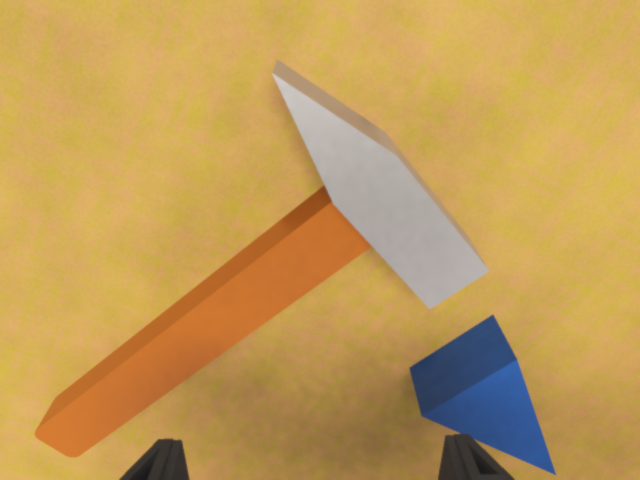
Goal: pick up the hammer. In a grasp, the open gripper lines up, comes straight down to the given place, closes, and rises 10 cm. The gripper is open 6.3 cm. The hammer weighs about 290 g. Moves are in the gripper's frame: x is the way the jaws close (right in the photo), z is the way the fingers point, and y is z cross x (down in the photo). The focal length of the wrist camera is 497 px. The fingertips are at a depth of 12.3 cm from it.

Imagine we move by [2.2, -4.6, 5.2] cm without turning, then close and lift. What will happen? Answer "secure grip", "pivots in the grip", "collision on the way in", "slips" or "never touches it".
secure grip

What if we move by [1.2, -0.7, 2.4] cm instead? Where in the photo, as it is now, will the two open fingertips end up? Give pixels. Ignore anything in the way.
[245, 370] and [467, 367]
